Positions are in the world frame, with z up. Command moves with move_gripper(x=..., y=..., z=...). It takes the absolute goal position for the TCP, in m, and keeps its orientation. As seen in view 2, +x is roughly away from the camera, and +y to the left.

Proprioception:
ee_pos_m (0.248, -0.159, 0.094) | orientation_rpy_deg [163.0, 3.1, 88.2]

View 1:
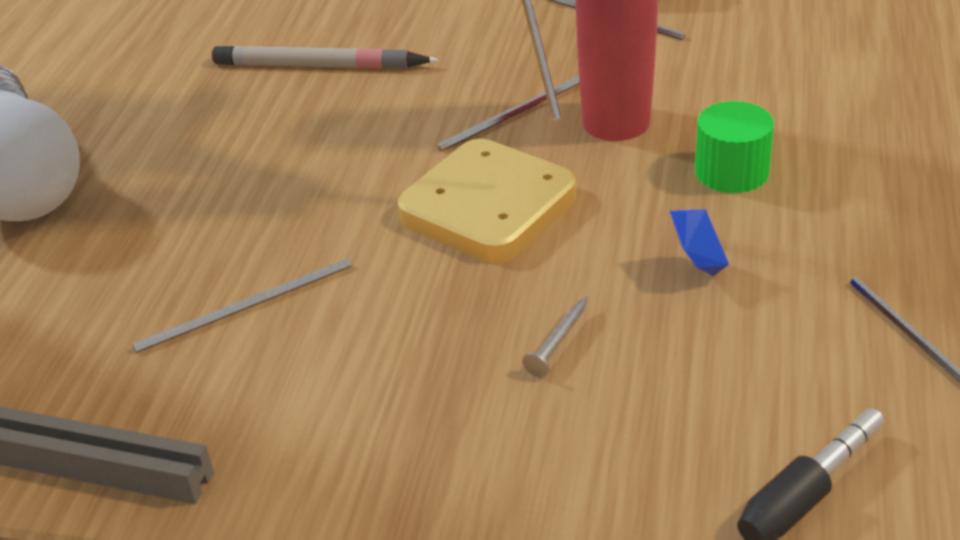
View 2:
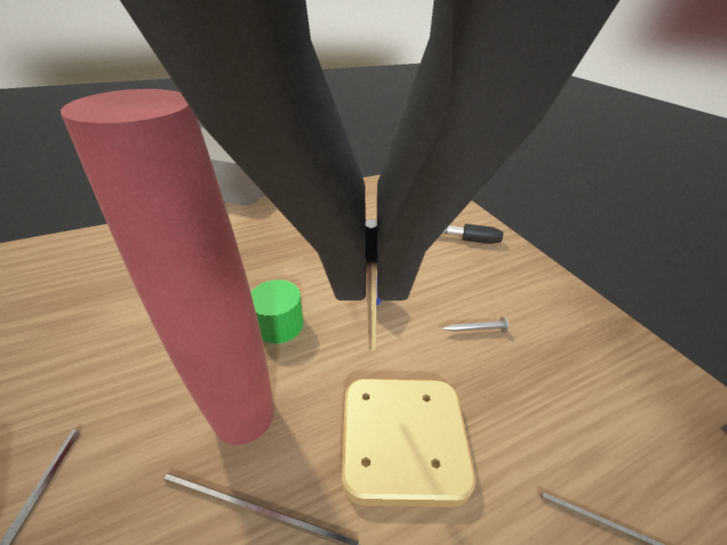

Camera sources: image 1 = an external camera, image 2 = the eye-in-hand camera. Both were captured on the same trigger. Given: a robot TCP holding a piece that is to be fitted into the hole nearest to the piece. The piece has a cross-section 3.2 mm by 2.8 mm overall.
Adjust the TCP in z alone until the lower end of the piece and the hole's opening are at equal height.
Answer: move_gripper(x=0.248, y=-0.159, z=0.067)

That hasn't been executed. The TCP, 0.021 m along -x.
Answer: move_gripper(x=0.227, y=-0.159, z=0.094)
